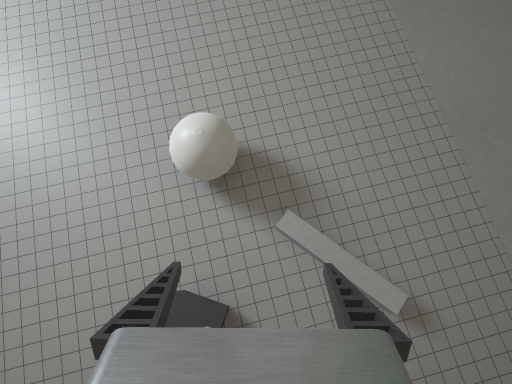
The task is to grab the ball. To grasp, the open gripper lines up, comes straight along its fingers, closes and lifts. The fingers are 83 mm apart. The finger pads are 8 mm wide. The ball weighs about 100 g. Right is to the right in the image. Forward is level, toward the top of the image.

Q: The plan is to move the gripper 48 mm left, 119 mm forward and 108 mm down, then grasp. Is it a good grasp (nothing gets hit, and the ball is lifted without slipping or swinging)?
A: Yes

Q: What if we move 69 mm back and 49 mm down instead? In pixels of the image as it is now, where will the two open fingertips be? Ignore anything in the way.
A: (189, 377) and (314, 378)

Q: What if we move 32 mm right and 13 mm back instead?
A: (235, 290) and (379, 291)

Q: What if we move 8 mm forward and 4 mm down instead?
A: (183, 253) and (321, 255)

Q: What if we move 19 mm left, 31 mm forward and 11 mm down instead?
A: (158, 218) and (287, 219)

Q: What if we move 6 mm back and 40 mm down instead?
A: (192, 278) and (312, 280)

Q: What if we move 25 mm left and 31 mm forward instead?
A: (143, 214) and (279, 216)

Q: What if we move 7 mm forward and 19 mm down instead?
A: (188, 256) and (316, 258)

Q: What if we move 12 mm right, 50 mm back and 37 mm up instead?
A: (184, 381) and (377, 383)
